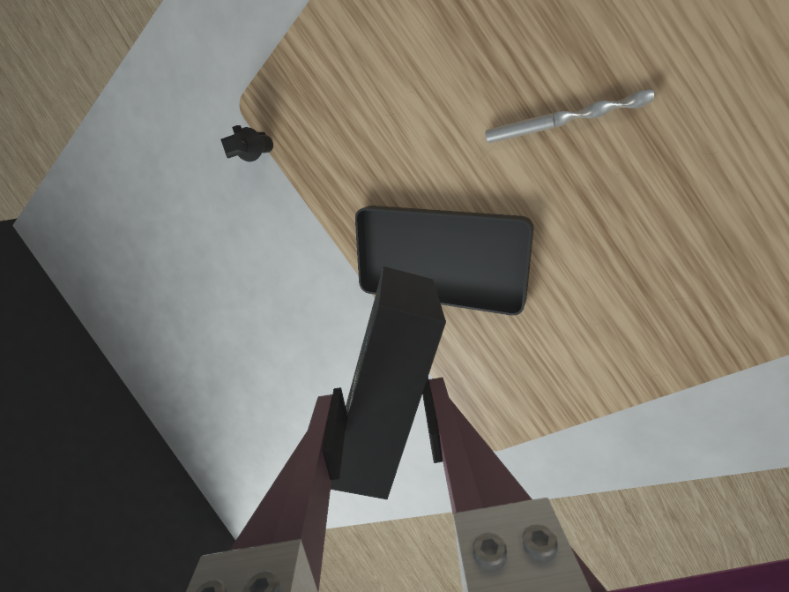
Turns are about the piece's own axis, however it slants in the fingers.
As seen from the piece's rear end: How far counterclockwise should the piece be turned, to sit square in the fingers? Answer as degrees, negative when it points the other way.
23
